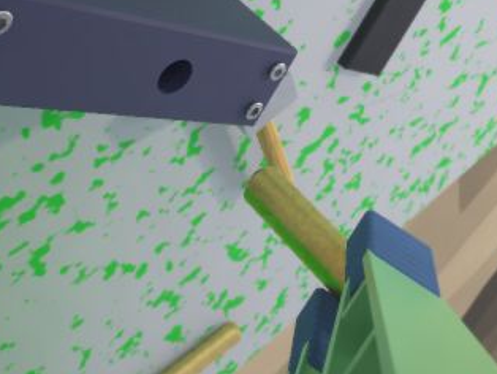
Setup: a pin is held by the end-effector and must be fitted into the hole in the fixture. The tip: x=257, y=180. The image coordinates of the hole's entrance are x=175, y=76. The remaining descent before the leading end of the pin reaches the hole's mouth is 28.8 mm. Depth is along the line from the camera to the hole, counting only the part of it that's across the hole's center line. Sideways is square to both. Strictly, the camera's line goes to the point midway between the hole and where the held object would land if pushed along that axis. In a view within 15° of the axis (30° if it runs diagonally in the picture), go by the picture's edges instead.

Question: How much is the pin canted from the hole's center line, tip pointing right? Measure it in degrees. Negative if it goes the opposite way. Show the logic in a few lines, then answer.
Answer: Tip at x=257, y=180
20 mm back along its center line: x=328, y=254
If it were straight, that would be at x=327, y=254
The difference has a component of 0.9 px right
At about 6.17 px/mm, that's 0.9 / 6.17 = 0.1 mm
Its back end leans asin(0.1 / 20) = 0° that way
=> 0
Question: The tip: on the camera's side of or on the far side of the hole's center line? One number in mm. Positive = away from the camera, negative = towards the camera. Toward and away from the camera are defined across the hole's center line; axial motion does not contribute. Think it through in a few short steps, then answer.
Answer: Tip at x=257, y=180, hole at x=175, y=76
Gap along the axis ≈ 28.8 mm
Pushed straight in, it lands at x=173, y=91
Its miss has a component of 8.9 px away from the camera
Scale that way ≈ 3.03 px/mm
Offset = 8.9 / 3.03 = 2.9 mm
=> 2.9
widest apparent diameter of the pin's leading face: 32 px
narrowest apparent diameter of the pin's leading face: 15 px
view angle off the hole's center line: 51°
